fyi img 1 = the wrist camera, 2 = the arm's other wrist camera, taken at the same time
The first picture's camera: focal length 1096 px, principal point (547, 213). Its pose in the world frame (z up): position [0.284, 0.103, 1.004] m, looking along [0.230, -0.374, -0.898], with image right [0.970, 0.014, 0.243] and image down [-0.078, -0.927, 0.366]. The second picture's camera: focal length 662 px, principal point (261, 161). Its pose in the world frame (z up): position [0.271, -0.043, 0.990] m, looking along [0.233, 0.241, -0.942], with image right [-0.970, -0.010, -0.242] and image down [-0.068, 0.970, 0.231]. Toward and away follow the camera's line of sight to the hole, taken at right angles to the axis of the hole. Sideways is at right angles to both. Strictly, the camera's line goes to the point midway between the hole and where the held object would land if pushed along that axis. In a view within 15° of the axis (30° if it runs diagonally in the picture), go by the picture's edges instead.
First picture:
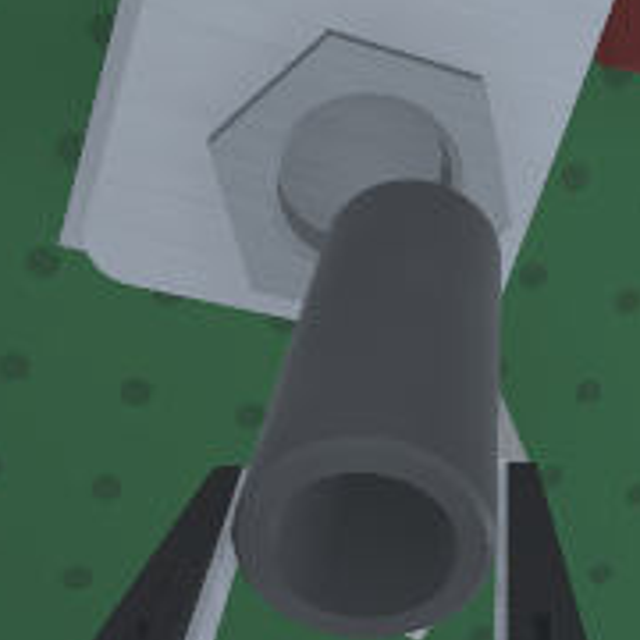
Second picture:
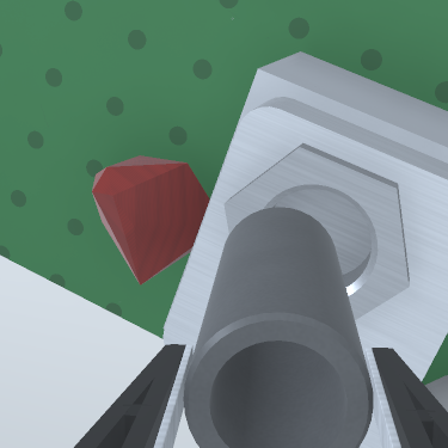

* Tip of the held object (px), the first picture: (412, 260)
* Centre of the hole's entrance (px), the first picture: (367, 187)
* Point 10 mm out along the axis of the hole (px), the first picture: (372, 206)
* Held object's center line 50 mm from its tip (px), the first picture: (381, 442)
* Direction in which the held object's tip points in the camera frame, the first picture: [-0.03, -0.44, 0.90]
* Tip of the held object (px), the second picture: (279, 263)
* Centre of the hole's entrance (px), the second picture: (314, 244)
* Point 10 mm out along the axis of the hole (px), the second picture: (308, 257)
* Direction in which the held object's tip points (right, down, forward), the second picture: [0.03, -0.17, 0.98]
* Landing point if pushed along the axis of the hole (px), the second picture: (298, 230)
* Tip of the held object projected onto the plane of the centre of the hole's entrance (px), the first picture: (394, 205)
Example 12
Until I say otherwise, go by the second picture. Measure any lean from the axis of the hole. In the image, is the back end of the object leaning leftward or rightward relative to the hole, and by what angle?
Rightward, 9.5°
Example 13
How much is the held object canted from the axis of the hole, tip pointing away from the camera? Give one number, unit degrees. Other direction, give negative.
8.8
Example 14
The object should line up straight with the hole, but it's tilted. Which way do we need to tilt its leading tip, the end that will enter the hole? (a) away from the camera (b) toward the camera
b
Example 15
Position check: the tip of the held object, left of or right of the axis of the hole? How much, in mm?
Left, 6.2 mm
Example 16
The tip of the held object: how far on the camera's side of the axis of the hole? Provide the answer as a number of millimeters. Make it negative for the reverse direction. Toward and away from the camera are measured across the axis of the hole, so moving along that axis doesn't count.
1.6
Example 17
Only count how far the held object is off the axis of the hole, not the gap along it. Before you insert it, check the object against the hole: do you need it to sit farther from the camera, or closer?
Farther
